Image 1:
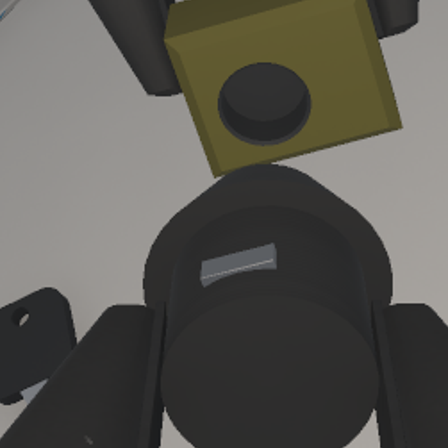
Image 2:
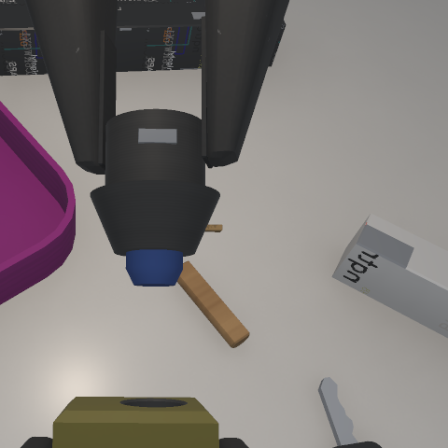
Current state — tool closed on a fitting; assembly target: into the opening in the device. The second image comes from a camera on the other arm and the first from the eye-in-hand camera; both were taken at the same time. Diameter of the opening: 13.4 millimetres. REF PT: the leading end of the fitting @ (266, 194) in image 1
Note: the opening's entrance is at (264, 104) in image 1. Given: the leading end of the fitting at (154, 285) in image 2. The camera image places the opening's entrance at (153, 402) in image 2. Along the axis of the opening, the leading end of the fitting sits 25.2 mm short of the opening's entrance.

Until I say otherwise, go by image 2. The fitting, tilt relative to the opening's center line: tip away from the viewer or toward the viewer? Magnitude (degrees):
0.0°
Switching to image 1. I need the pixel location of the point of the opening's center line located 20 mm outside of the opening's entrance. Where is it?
(265, 173)
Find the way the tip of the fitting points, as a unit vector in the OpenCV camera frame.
[0.00, -0.35, 0.94]
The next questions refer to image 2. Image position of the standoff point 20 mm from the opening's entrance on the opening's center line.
(154, 308)
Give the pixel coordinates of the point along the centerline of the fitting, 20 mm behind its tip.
(154, 195)
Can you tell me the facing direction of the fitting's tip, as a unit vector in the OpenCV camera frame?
[-0.01, 0.99, -0.11]
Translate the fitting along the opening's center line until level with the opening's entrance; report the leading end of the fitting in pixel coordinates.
(153, 402)
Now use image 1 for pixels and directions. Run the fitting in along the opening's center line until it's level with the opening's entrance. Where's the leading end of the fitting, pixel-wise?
(264, 104)
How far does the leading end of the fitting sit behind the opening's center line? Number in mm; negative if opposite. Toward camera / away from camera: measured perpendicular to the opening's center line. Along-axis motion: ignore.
0
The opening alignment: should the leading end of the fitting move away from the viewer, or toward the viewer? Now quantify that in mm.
0 mm
